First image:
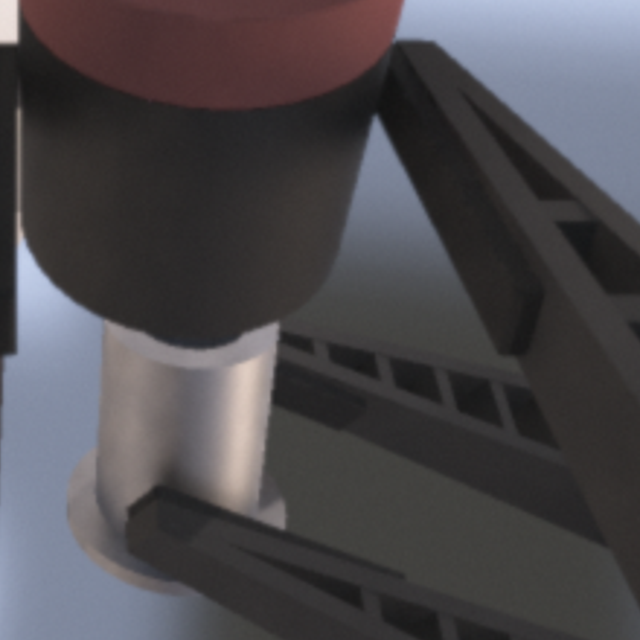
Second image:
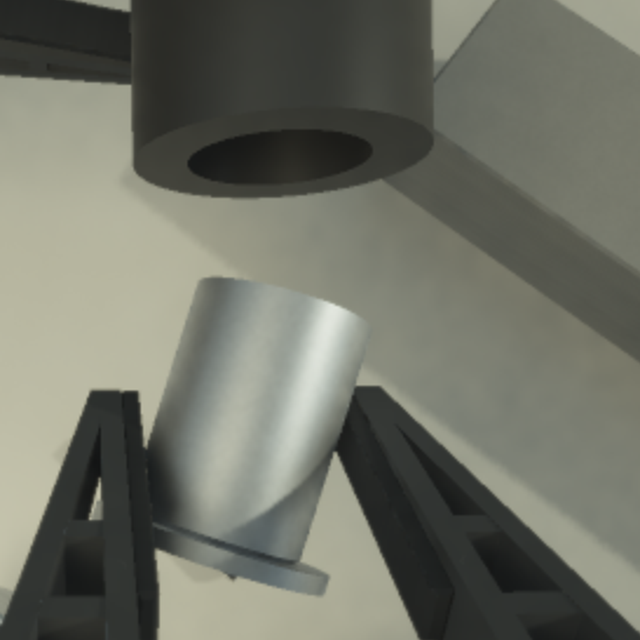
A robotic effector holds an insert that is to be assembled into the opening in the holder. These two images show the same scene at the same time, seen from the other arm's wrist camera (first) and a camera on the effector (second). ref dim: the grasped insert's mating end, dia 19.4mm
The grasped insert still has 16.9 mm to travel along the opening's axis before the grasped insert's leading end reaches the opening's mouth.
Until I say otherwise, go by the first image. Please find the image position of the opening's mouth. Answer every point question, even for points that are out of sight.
(178, 210)
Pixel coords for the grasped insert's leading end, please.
(190, 316)
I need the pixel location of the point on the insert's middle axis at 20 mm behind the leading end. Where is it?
(178, 459)
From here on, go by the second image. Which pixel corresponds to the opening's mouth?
(278, 159)
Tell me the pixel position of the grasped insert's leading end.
(283, 307)
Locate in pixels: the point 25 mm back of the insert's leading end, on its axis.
(214, 527)
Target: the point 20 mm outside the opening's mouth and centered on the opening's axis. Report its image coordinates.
(280, 339)
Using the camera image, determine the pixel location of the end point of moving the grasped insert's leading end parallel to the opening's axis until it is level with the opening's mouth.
(281, 152)
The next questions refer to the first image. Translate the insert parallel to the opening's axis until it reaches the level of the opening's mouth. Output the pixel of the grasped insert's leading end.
(205, 212)
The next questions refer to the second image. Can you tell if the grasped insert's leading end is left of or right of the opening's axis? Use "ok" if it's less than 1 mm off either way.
ok
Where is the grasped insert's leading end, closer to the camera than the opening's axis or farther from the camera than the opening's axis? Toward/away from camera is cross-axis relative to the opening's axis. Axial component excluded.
Closer
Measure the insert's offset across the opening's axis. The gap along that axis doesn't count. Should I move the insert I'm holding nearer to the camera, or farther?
I should move it farther.
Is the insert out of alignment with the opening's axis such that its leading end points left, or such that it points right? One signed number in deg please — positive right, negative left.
18
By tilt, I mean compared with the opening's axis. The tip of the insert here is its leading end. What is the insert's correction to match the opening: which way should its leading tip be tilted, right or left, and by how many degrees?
Left, 18 degrees
